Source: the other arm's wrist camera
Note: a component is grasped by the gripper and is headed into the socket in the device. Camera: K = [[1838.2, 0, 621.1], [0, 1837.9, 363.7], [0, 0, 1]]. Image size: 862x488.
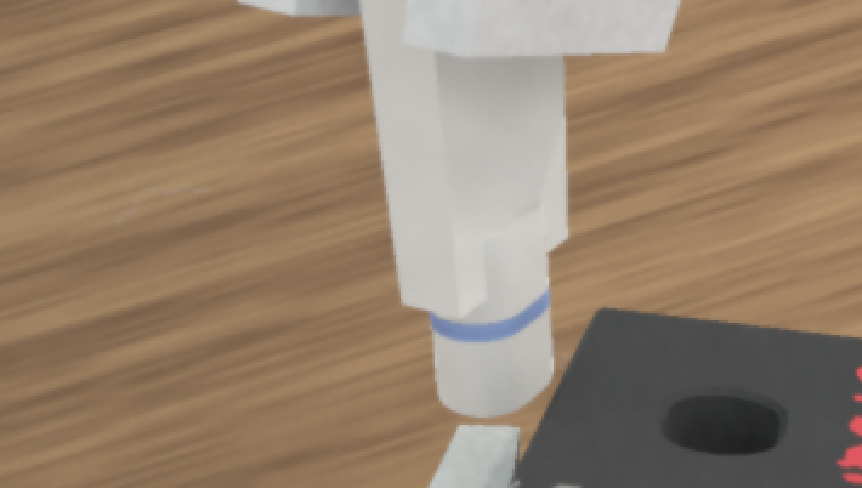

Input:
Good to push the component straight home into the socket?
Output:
No. Tilt the component's back end 5.3° right and 6.2° away from the camera, pivoting on its leading end. Twist it 20.0° counterclockwise, as seen from its back end. Shift the component 11 mm right and 1 mm towards the camera. Then push it straight in.
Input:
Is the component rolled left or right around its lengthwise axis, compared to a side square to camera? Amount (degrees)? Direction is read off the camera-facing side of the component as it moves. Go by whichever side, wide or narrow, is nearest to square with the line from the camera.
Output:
35.2° left
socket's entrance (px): [722, 419]
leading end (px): [496, 386]
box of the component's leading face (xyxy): [438, 355, 553, 418]
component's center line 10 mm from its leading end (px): [481, 194]
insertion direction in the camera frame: [-0.06, 0.92, 0.40]
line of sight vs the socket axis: 65.2°
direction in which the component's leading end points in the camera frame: [0.03, 0.87, 0.49]
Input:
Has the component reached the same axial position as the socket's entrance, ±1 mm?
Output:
yes
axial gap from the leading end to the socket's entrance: 1 mm
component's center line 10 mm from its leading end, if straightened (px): [504, 186]
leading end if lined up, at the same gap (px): [723, 408]
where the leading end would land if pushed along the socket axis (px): [496, 396]
